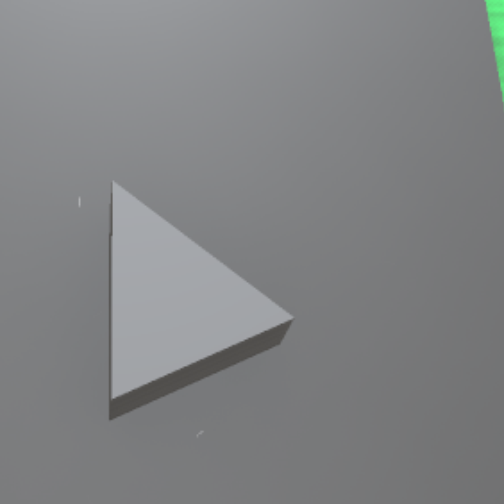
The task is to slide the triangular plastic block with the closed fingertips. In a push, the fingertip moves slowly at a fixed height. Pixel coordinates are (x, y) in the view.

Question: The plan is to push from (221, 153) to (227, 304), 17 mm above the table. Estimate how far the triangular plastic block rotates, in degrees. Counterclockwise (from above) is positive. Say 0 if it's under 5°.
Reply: -20
